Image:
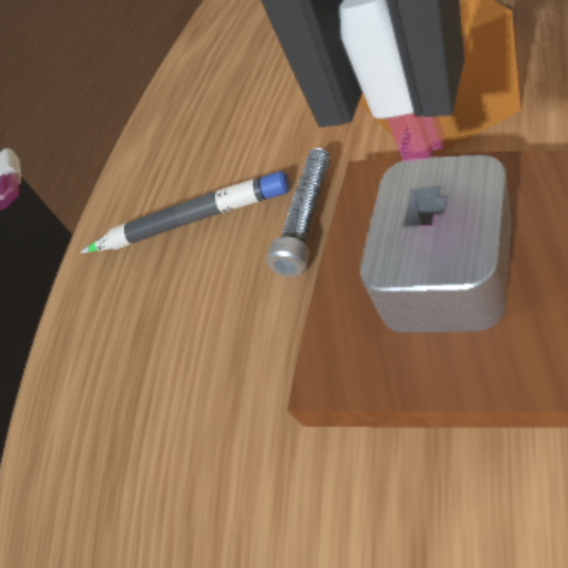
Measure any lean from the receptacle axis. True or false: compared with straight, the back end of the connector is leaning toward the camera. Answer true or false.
false

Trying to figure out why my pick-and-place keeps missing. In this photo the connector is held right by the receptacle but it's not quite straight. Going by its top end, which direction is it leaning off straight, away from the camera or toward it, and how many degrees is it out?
Away from the camera, 6°

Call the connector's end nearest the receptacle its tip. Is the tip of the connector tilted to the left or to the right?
The tip is tilted to the right.

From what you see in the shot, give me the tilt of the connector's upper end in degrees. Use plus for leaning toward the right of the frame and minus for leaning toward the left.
-4°

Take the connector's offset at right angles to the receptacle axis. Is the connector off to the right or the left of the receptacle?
It's off to the right.

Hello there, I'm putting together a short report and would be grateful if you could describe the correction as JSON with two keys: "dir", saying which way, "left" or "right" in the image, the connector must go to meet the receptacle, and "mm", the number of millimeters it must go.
{"dir": "left", "mm": 4.1}

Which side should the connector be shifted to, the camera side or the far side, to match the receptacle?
The camera side, 10.0 mm.

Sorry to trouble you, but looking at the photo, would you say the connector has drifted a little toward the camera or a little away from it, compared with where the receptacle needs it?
away
